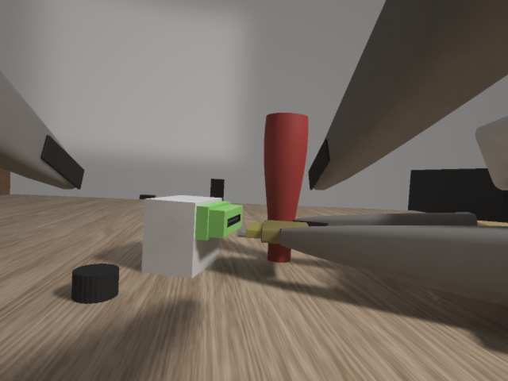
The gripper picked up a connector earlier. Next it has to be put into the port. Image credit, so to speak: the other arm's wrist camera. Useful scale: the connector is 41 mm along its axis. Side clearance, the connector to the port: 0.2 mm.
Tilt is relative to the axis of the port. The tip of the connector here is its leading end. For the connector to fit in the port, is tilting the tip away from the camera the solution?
Yes
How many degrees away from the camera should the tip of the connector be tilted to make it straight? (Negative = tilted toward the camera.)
6.7°
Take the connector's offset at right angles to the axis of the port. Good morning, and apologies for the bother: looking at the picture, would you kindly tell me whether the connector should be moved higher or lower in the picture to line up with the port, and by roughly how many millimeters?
Higher, by 5.5 mm
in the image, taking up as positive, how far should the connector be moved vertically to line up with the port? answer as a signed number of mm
+5.5 mm
